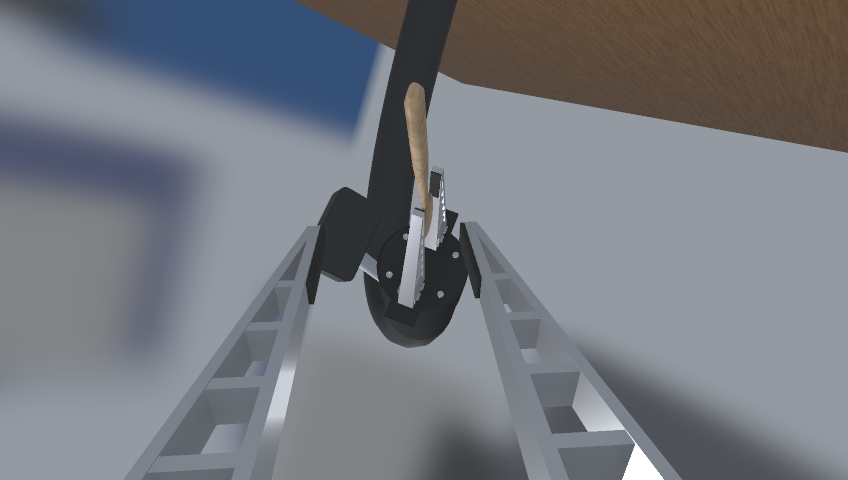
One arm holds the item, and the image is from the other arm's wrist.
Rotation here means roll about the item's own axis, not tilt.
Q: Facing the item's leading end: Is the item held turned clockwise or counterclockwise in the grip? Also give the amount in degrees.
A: 8.1° counterclockwise
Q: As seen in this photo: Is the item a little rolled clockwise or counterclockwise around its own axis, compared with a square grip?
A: counterclockwise
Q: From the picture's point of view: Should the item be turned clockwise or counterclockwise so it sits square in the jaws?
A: clockwise
